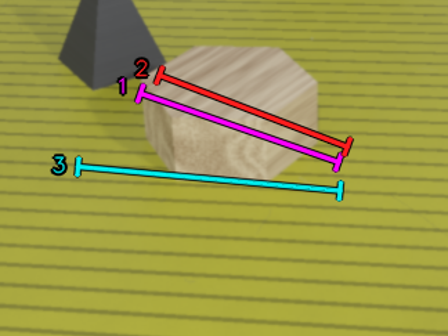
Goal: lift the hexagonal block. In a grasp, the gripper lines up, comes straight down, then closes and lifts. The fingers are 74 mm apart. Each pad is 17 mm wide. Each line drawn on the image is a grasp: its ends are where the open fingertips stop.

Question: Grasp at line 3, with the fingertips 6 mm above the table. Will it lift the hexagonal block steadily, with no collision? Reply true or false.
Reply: false
